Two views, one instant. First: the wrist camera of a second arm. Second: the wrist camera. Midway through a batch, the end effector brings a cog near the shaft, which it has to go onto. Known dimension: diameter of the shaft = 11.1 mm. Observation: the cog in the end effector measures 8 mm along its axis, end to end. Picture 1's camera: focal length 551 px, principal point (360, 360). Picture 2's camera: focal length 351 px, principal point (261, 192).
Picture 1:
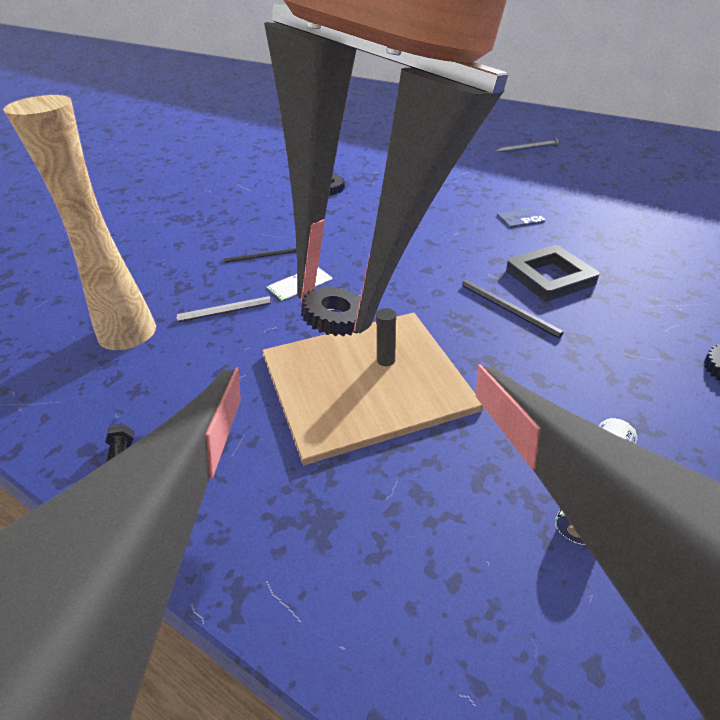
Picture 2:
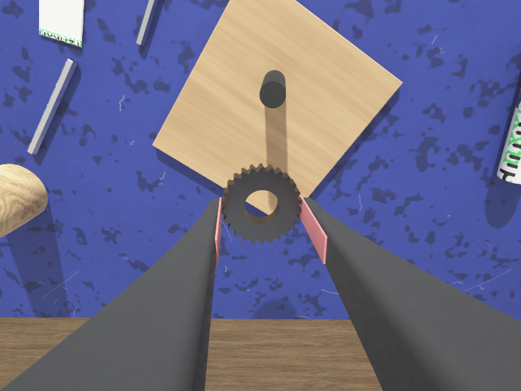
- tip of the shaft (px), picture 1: (386, 314)
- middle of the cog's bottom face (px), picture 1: (333, 316)
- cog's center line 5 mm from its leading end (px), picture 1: (335, 308)
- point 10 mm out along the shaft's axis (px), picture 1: (386, 299)
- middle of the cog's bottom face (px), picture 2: (260, 201)
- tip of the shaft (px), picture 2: (272, 95)
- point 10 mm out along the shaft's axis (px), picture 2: (272, 100)
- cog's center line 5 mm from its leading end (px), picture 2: (261, 205)
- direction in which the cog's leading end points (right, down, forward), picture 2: [-0.08, -0.29, 0.95]
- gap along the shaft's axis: 20.7 mm
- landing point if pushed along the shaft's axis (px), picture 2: (263, 180)
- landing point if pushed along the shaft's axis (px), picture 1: (336, 349)
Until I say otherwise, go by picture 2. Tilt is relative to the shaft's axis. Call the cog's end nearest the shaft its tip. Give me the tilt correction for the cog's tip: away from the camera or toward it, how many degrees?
Toward the camera, 10°
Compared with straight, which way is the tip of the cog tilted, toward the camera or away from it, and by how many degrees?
Away from the camera, 10°
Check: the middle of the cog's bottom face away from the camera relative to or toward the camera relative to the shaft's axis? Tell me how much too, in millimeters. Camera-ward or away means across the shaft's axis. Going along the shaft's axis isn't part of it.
away, 39.5 mm
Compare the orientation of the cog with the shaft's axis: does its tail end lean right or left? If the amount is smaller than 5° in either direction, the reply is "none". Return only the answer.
right
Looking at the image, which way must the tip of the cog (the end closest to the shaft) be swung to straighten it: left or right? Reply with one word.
right
